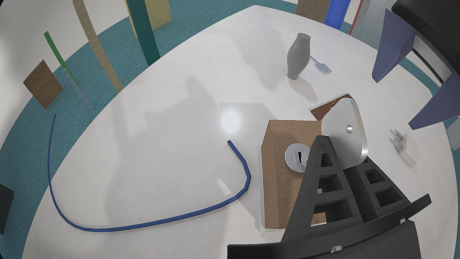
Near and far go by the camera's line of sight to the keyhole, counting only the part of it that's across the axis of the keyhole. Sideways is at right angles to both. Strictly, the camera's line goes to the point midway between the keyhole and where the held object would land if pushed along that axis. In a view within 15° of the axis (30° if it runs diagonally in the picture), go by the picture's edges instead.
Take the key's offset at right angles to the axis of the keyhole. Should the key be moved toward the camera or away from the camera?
away from the camera
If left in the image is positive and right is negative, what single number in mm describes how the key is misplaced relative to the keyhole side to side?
-3 mm
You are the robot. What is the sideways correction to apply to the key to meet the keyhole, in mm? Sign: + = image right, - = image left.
-3 mm
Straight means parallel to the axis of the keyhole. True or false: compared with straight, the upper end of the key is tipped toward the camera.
True
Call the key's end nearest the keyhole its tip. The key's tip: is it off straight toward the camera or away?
Away, by 7°.
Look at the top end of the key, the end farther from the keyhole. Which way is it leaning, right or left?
Right
